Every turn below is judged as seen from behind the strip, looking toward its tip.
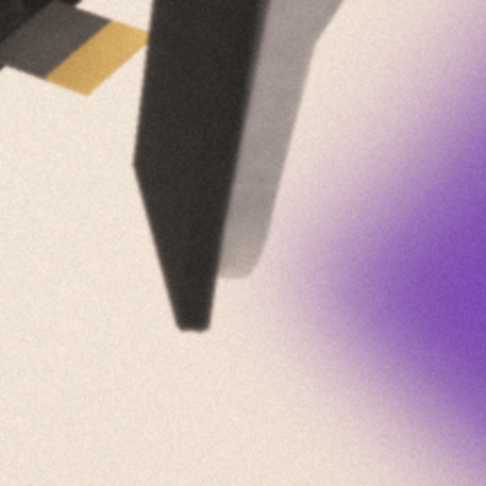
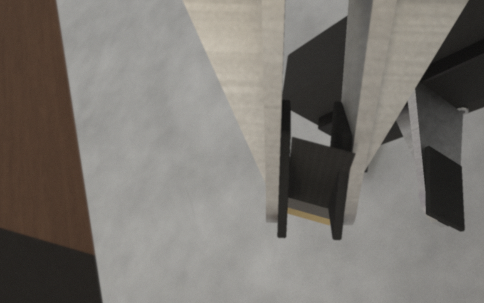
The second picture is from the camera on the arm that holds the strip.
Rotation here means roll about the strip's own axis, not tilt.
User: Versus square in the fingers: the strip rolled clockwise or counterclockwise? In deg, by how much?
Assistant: 14 deg clockwise
